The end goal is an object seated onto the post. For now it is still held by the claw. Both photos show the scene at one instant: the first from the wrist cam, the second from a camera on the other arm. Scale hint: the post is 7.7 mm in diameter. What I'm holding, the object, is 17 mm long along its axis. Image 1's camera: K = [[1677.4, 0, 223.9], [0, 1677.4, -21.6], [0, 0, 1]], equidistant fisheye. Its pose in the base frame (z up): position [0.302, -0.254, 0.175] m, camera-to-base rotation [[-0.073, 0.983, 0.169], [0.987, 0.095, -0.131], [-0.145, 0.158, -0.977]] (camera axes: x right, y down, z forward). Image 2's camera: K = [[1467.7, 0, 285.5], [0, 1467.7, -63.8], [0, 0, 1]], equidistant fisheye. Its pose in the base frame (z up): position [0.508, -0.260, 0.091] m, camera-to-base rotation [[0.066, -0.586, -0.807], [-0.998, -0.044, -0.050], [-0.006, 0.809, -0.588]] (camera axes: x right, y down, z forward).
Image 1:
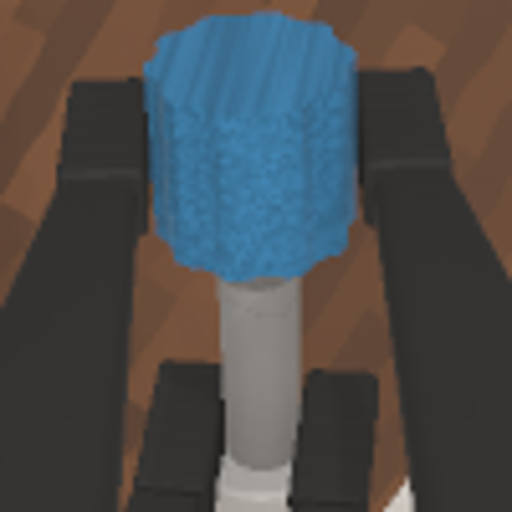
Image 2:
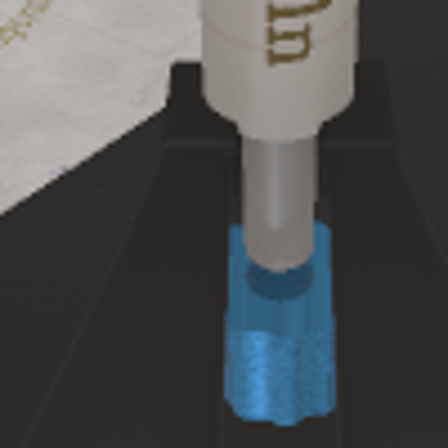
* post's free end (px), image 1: x=257, y=266
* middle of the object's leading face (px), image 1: x=255, y=222
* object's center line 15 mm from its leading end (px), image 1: x=250, y=84
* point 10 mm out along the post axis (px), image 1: x=254, y=179
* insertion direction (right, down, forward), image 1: [0.04, 0.89, 0.45]
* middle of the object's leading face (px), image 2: x=279, y=274
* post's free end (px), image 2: x=279, y=244
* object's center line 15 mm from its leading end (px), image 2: x=280, y=352
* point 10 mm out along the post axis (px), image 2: x=279, y=300
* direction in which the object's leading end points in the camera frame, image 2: [0.00, -0.80, -0.59]
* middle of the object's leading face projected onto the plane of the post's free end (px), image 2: x=279, y=245
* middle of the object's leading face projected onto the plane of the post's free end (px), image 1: x=257, y=266
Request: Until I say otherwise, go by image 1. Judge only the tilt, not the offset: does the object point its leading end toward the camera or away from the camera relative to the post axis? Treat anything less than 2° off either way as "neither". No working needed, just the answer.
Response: neither
